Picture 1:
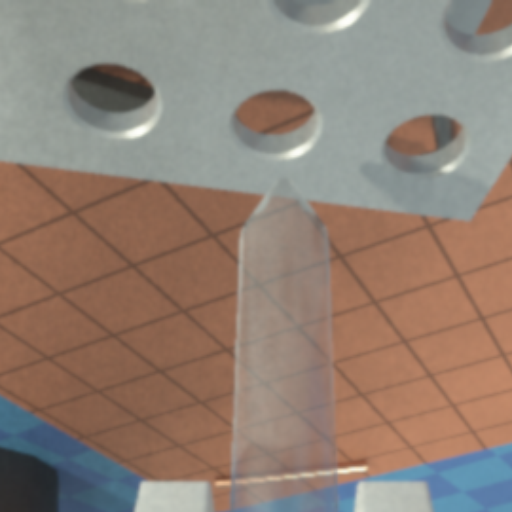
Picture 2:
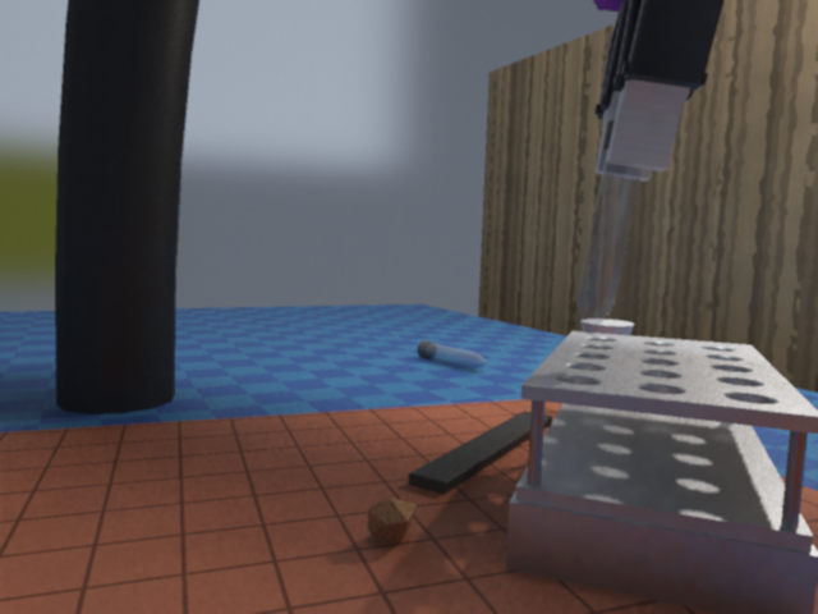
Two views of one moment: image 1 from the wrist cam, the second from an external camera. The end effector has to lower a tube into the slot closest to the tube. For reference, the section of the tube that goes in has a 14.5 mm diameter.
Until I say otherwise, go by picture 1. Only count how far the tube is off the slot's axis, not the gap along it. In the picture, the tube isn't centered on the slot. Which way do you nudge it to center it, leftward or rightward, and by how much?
Leftward, 0.8 mm

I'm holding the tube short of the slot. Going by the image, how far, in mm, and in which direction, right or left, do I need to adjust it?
0.8 mm, left

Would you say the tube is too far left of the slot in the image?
No

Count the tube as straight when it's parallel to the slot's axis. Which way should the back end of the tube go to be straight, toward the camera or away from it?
Away from the camera, by 8°.

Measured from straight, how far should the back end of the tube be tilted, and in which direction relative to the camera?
8°, away from the camera

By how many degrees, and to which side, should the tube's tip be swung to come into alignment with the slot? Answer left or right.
2 degrees, left
